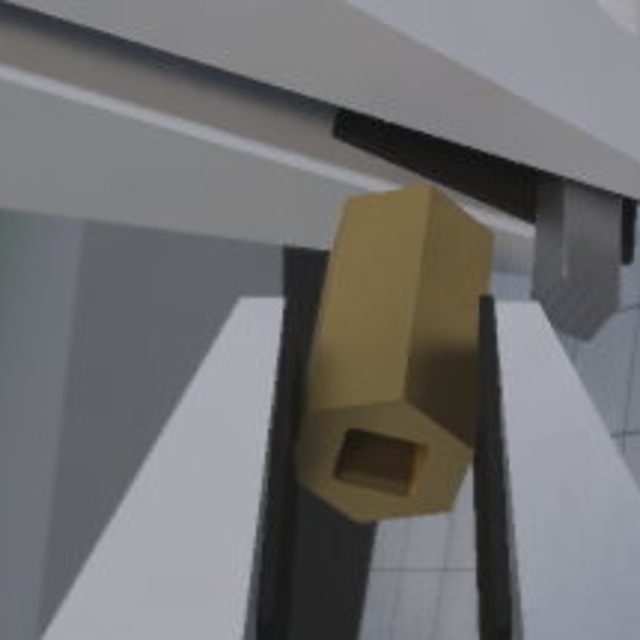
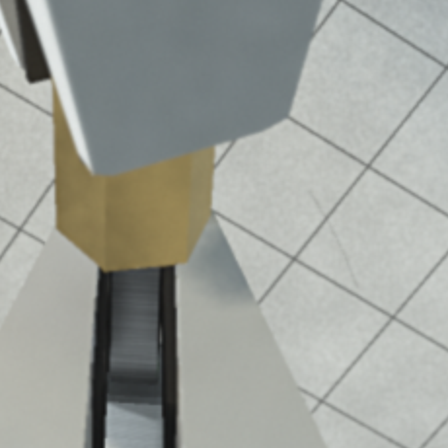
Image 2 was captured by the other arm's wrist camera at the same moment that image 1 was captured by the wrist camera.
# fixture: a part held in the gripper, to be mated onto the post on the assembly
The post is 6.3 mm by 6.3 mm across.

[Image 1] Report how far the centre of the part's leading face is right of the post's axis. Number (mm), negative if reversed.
-15.5
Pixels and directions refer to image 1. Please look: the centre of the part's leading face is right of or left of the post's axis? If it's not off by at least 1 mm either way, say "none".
Left
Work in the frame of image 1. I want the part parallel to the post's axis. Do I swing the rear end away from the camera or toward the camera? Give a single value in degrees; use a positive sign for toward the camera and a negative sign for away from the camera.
0
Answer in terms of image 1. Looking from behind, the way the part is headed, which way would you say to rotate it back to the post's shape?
Clockwise.
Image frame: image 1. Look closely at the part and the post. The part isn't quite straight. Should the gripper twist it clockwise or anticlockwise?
clockwise
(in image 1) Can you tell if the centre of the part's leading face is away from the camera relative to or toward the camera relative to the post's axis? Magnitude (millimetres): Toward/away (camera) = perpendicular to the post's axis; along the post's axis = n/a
Toward, 6.8 mm
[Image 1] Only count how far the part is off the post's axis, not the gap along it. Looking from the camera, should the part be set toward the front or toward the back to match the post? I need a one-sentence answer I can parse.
It should be set toward the back.
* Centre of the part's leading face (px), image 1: (410, 244)
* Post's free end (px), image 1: (575, 310)
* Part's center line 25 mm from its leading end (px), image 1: (380, 457)
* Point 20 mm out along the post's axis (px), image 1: (571, 480)
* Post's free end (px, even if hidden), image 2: (140, 128)
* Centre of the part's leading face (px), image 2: (134, 223)
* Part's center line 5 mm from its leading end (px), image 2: (135, 183)
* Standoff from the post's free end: 0.2 mm
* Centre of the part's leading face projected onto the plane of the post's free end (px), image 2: (134, 225)
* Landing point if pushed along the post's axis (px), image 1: (411, 242)
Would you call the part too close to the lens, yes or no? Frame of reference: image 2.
Yes
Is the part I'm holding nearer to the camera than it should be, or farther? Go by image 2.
It's nearer than it should be.
